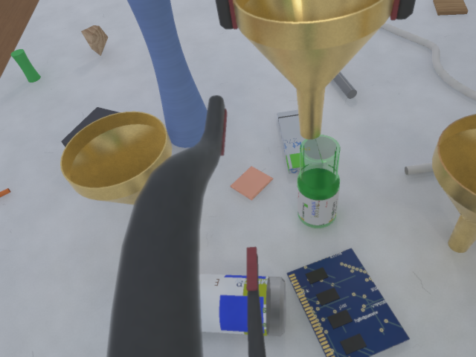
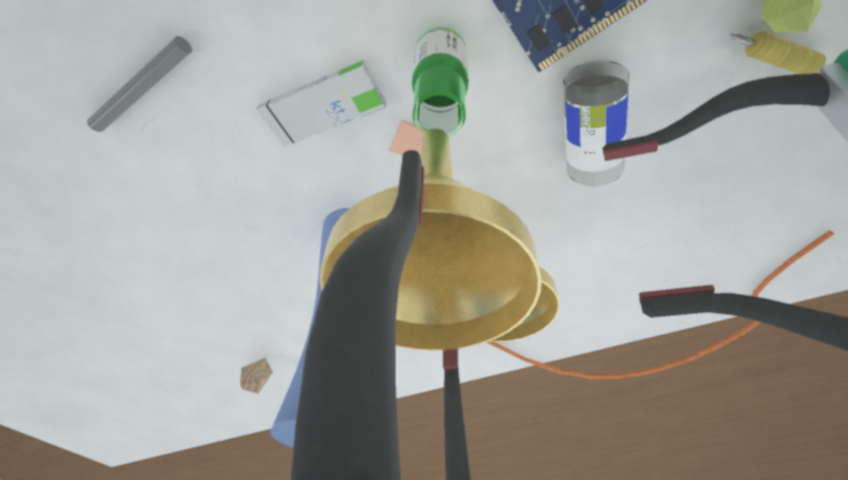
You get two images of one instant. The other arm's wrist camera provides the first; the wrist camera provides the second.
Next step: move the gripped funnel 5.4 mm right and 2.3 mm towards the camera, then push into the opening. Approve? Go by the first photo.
Yes. It's already straight, so go ahead.
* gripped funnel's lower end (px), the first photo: (310, 132)
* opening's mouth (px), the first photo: (319, 147)
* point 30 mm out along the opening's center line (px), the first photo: (321, 105)
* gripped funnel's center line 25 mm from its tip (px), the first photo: (310, 95)
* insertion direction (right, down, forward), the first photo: [0.14, 0.64, 0.75]
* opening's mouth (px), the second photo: (439, 116)
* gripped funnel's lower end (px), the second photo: (435, 140)
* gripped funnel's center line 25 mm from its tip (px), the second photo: (434, 177)
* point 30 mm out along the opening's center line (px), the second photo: (437, 157)
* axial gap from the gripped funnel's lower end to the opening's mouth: 9.4 mm
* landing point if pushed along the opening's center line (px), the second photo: (436, 128)
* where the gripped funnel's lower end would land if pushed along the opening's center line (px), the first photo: (310, 144)
